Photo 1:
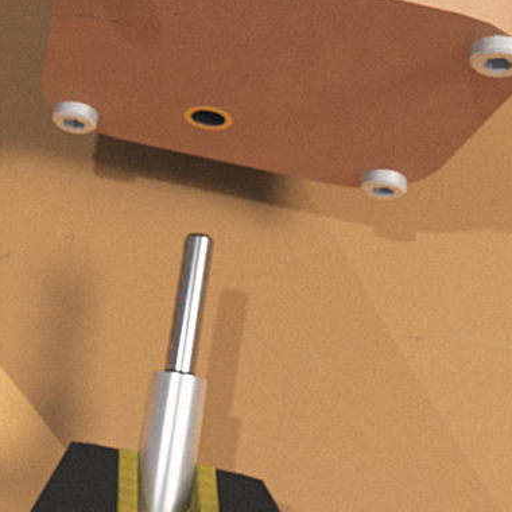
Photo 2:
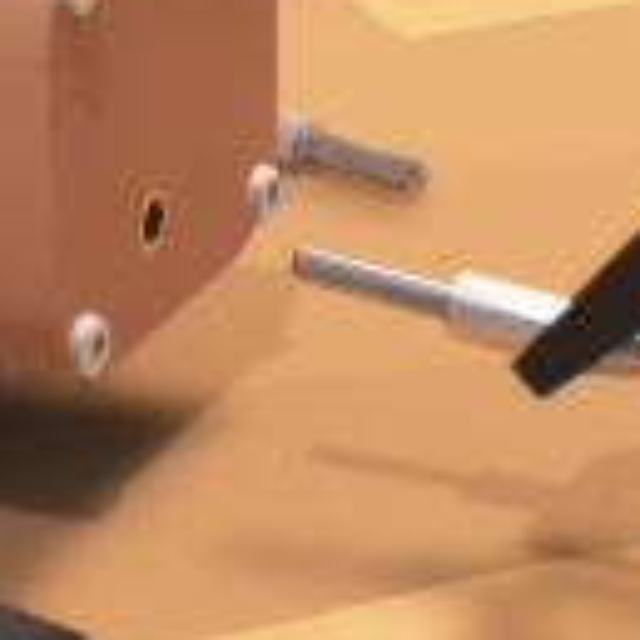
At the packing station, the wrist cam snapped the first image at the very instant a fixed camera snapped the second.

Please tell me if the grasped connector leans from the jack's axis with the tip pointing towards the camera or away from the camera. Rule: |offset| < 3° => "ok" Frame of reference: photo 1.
towards
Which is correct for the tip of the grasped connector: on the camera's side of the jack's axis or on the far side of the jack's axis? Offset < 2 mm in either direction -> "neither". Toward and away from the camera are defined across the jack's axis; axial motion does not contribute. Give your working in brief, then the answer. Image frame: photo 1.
Photo 1: tip at (200, 235), jack at (208, 118)
Photo 2: tip at (296, 260), jack at (153, 221)
Let g be the gap along the axis, d the offset away from photo 1's camera, and s the offset to the right in photo 1
s ≈ 1.2 mm
In photo 1 it looks 15.3 mm out along the axis: 0.89 g + 0.45 d = 15.3
In photo 2 it looks 1.8 mm across the axis (down is positive): 0.85 d - 0.53 s = 1.8
Solving: g = 15.7 mm, d = 2.9 mm
Final answer: far side
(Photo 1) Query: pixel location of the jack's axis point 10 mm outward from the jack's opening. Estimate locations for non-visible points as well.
(197, 186)
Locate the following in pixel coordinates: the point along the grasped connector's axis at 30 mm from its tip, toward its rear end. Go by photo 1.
(163, 479)
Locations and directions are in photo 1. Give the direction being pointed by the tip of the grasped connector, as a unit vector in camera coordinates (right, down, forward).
[0.17, -0.91, 0.39]
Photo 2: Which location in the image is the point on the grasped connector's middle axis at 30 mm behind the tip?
(568, 335)
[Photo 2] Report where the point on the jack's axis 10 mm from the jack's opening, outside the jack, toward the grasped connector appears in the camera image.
(240, 234)
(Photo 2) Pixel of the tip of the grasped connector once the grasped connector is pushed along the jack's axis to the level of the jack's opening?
(160, 239)
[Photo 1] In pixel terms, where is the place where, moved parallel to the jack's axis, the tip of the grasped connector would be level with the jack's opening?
(215, 128)
